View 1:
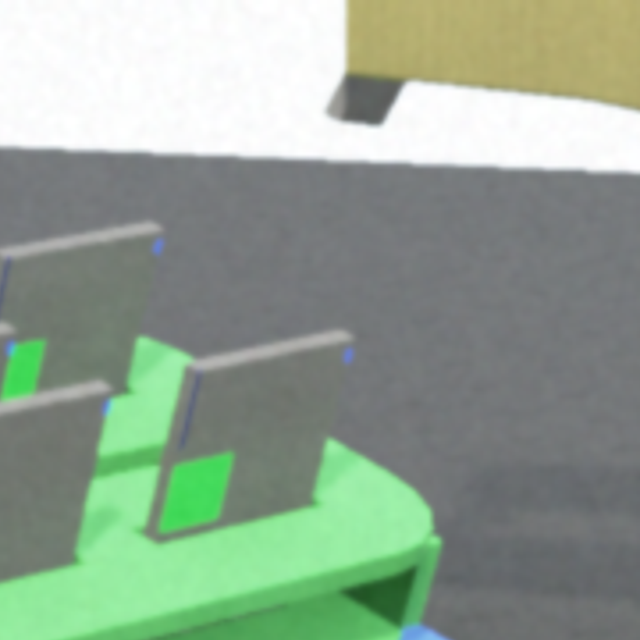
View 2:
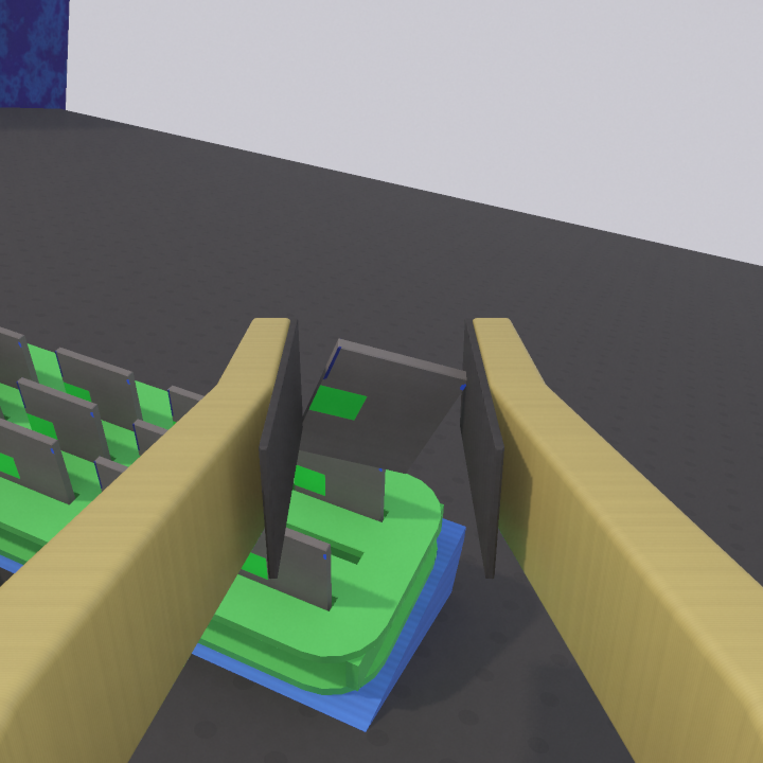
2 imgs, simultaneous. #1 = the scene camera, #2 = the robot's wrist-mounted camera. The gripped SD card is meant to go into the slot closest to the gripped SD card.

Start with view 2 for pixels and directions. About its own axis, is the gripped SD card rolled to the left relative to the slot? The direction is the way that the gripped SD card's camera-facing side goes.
no
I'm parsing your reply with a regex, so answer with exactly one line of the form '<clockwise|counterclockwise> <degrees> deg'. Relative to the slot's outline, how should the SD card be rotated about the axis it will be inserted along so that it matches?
clockwise 24 deg
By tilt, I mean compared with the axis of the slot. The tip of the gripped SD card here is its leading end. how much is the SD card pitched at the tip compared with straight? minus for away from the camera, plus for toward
-12°
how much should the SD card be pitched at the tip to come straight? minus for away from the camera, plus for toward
+12°
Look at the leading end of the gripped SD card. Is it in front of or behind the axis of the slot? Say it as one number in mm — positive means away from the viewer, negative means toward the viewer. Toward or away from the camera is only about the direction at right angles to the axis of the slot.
-12.3
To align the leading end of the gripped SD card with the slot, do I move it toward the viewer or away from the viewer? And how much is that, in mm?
12.3 mm away
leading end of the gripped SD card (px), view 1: [351, 122]
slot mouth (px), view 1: [134, 458]
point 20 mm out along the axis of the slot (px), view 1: [175, 286]
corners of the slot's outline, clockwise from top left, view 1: [36, 469], [204, 431], [230, 447], [62, 485]
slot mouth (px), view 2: [312, 539]
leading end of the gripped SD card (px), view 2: [349, 457]
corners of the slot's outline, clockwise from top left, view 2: [269, 515], [364, 551], [357, 564], [261, 527]
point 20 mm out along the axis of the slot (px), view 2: [309, 481]
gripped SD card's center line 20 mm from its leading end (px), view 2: [382, 399]
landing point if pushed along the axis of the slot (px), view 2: [348, 580]
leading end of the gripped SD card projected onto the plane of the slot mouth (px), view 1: [264, 466]
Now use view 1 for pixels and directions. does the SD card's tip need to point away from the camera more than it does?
yes
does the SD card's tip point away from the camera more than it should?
no
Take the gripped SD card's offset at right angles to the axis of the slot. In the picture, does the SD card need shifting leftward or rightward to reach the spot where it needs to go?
It needs shifting leftward.
